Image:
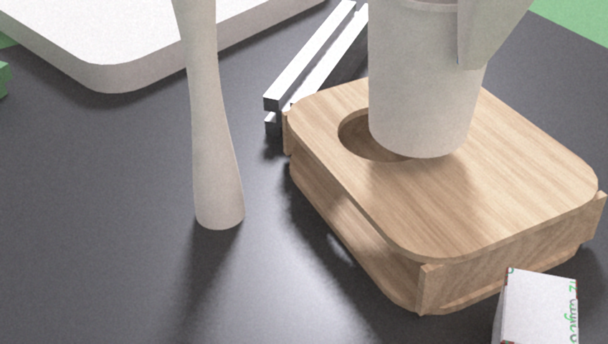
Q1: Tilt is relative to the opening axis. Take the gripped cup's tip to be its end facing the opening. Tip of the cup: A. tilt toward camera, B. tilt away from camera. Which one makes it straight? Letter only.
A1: A

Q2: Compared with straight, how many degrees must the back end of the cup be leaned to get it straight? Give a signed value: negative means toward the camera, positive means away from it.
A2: +2°

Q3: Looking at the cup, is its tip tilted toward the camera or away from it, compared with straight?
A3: away

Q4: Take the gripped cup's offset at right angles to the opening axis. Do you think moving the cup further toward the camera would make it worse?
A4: Yes

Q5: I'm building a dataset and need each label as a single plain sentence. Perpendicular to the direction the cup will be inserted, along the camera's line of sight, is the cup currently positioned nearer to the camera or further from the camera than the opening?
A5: It is positioned nearer to the camera.

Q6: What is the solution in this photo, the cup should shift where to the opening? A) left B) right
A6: A
